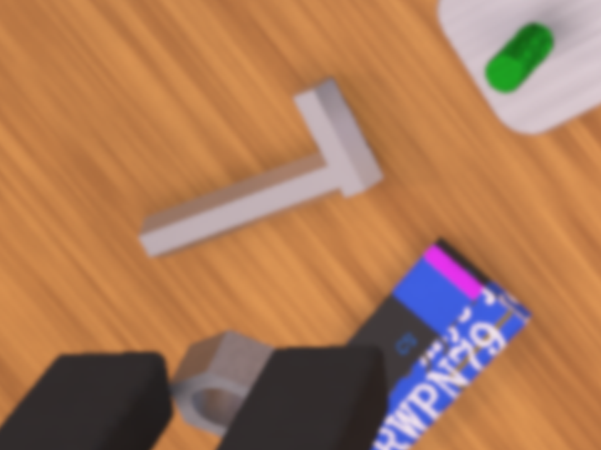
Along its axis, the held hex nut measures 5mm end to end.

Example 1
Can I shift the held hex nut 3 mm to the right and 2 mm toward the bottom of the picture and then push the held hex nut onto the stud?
Not yet. That move goes the wrong way. Swing the held hex nut's tail end 2.1° to the left and 21.4° toward the top of the picture, pivoting on its leading end. Shift the held hex nut 3 mm to the left and 2 mm toward the bottom of the picture. Then guide it straight on.
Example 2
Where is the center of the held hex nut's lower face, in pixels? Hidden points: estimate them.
x=245, y=364
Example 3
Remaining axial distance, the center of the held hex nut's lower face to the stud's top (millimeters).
81 mm
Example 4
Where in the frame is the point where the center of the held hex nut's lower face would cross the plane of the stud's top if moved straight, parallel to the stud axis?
x=525, y=64
